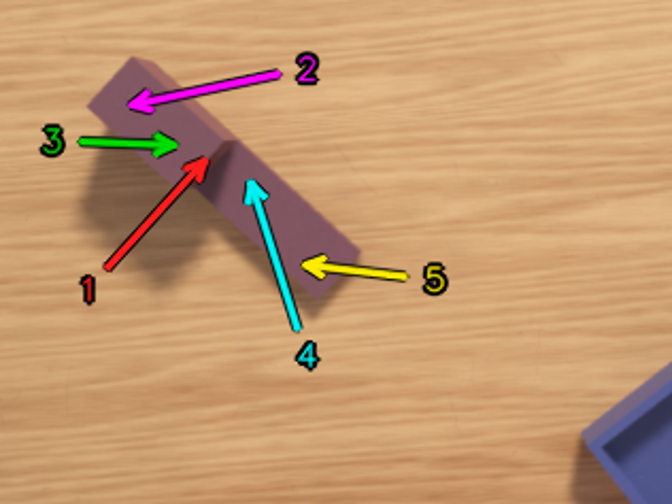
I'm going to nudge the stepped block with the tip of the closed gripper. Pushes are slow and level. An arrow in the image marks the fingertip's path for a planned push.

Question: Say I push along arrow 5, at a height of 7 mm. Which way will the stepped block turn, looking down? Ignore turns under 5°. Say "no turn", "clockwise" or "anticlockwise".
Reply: clockwise
